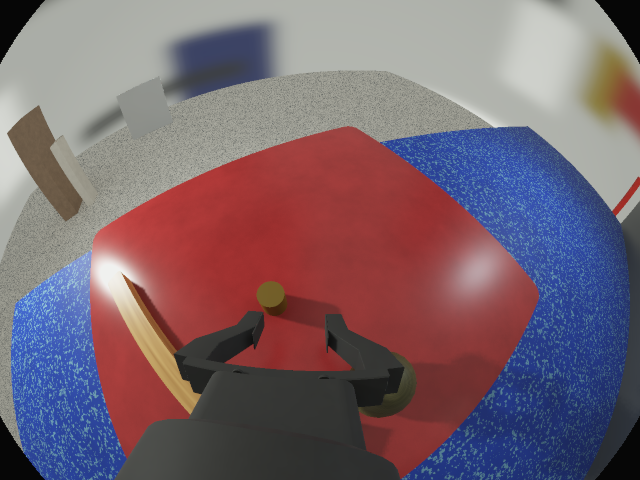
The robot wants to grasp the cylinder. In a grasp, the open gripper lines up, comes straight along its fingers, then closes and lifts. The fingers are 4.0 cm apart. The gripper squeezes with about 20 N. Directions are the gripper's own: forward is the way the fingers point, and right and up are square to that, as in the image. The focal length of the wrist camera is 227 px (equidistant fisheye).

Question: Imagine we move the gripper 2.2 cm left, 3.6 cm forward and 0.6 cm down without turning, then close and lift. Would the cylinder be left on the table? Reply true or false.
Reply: true

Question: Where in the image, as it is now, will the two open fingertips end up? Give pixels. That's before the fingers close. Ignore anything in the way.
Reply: [247, 302] and [295, 305]

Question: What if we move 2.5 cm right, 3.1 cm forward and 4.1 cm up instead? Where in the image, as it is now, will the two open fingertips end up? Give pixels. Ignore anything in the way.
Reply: [305, 250] and [359, 251]

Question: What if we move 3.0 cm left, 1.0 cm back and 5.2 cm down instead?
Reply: [229, 380] and [281, 386]

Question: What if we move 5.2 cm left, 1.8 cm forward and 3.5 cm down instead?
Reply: [211, 338] and [257, 344]

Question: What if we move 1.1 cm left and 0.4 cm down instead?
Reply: [248, 322] and [307, 325]

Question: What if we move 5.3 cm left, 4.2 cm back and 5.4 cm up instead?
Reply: [144, 248] and [210, 251]

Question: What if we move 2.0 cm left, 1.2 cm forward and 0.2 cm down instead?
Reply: [241, 311] and [296, 314]

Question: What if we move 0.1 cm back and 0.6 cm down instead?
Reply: [264, 327] and [324, 329]

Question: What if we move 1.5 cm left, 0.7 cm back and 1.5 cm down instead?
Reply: [242, 341] and [301, 345]
